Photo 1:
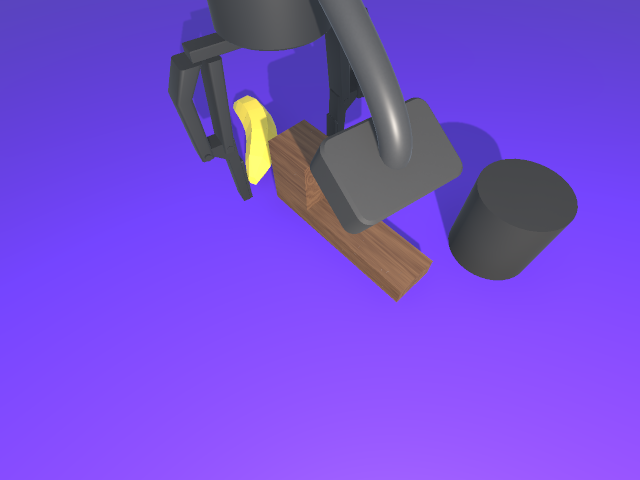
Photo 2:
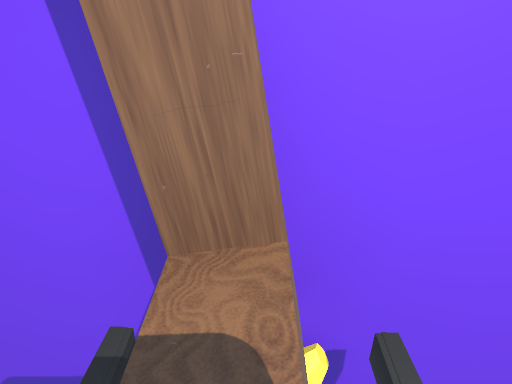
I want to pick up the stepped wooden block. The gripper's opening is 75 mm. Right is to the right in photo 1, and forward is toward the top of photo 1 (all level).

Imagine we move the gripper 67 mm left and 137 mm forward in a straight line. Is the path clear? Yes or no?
Yes
